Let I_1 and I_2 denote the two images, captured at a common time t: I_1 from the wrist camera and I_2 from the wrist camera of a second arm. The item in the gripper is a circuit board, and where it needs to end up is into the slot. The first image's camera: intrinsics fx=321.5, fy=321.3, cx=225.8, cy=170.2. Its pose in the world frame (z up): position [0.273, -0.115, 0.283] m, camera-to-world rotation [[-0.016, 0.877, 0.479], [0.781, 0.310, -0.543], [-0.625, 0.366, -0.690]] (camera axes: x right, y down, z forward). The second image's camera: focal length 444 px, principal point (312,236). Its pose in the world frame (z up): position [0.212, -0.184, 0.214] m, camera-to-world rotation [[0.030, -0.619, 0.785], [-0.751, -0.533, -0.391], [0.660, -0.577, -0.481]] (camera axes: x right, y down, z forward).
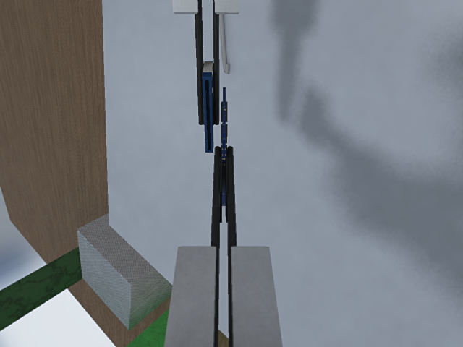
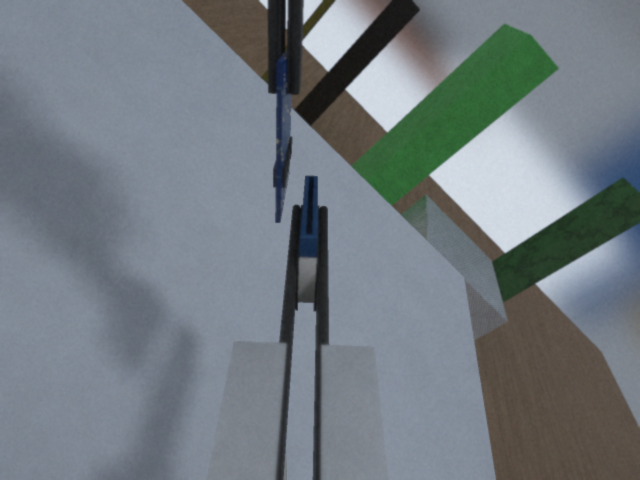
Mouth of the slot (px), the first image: (208,118)
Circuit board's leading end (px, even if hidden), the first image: (224,123)
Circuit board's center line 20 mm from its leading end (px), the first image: (224,143)
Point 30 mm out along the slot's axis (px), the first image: (205,146)
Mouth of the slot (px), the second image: (310,201)
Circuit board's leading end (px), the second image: (283,194)
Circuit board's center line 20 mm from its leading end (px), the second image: (284,136)
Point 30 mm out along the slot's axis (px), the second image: (314,112)
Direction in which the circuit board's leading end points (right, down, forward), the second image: [-0.05, 0.89, 0.45]
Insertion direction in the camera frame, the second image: [-0.04, 0.88, 0.47]
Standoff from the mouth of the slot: 1 mm
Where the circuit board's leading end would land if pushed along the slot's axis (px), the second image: (283,196)
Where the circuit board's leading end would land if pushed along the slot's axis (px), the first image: (224,123)
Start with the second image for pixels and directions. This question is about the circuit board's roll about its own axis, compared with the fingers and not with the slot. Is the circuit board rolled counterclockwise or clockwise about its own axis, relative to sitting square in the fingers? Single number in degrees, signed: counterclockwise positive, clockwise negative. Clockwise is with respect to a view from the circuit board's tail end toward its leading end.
0
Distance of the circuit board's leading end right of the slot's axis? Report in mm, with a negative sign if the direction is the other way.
-9
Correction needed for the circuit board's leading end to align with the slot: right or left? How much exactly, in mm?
9 mm right
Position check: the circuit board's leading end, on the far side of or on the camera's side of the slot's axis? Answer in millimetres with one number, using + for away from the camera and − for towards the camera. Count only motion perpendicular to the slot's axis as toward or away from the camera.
4
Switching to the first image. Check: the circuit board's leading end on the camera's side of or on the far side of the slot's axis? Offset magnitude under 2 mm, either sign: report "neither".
Far side
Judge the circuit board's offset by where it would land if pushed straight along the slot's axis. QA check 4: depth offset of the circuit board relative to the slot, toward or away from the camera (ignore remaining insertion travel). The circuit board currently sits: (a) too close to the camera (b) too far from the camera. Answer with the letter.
b
